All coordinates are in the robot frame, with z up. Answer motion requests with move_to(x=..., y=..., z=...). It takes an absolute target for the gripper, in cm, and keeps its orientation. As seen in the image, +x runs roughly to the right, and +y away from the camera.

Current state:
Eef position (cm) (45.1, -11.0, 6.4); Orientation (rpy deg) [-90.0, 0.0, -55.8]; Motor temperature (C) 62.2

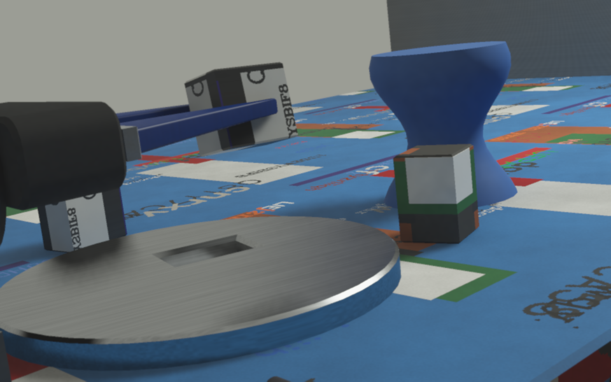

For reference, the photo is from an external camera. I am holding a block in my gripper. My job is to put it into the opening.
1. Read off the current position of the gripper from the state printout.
(45.1, -11.0, 6.4)

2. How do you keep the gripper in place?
move_to(x=45.1, y=-11.0, z=6.4)
